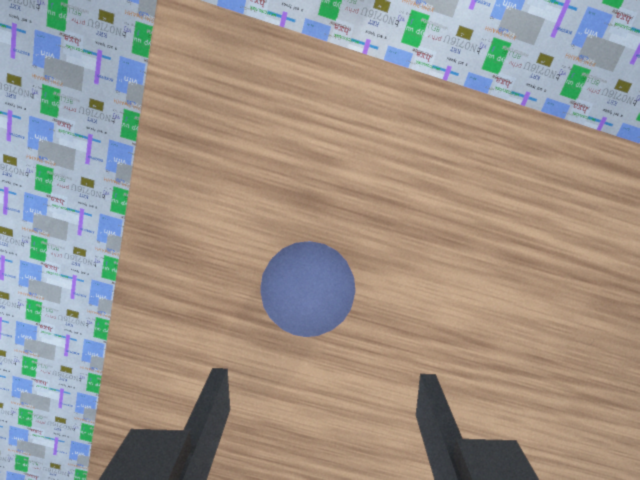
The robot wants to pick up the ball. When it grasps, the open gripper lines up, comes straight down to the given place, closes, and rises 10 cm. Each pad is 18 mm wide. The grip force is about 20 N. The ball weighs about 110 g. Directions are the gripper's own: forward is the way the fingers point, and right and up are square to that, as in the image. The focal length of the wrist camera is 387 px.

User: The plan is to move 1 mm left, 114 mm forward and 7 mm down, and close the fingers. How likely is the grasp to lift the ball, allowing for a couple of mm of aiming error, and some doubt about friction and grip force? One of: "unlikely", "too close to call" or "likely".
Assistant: unlikely
